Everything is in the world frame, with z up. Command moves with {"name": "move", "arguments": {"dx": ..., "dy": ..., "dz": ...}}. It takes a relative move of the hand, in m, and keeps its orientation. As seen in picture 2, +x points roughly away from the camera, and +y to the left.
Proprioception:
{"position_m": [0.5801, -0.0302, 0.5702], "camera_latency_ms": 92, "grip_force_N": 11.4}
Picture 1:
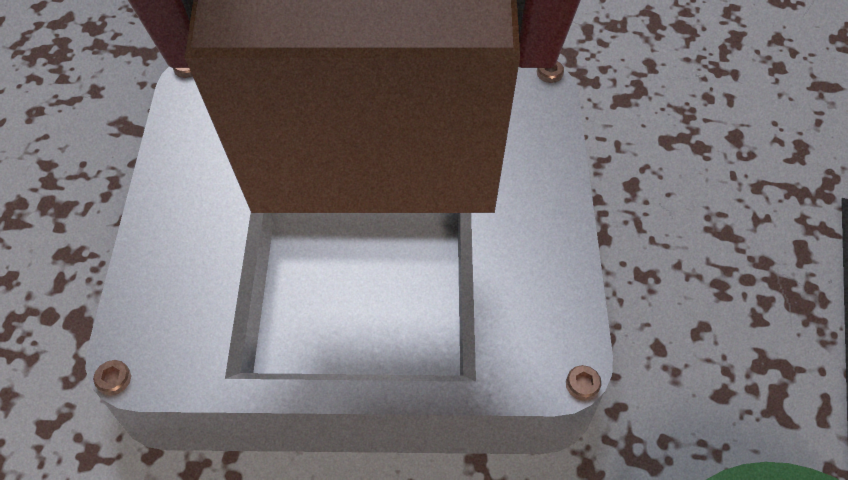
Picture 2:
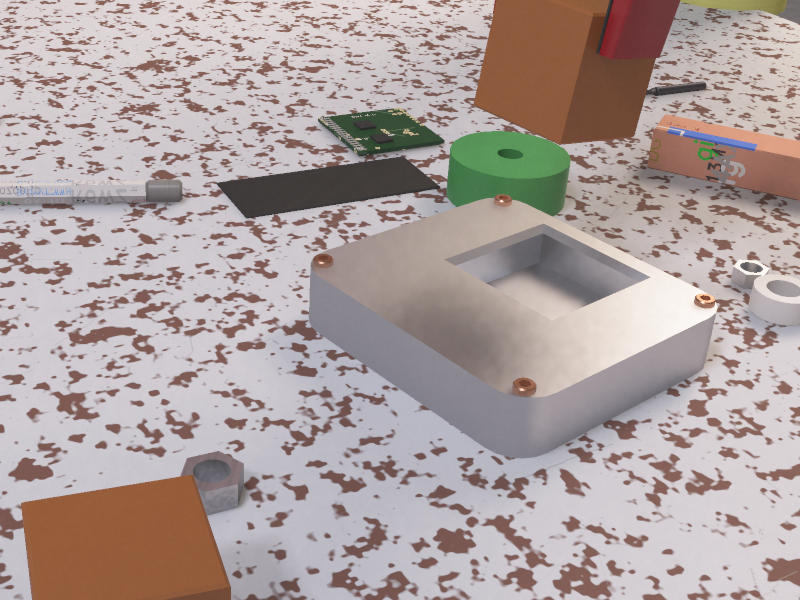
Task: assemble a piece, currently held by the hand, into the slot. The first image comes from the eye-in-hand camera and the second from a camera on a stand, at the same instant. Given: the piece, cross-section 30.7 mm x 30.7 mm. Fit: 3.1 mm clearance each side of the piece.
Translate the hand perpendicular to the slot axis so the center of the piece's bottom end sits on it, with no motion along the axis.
{"name": "move", "arguments": {"dx": -0.0039, "dy": -0.0031, "dz": 0.0000}}
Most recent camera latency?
92 ms
